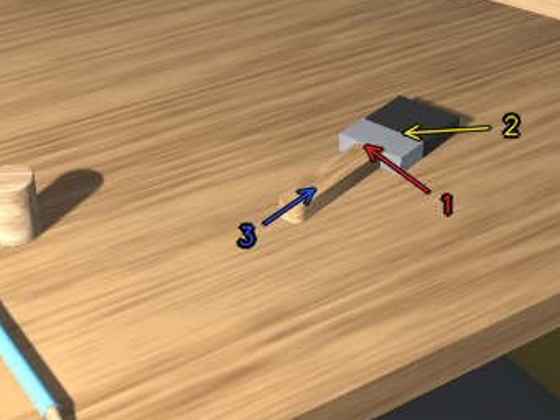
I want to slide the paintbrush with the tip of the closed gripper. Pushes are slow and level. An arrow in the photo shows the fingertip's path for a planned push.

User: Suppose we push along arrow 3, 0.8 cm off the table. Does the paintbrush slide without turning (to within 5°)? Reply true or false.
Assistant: true
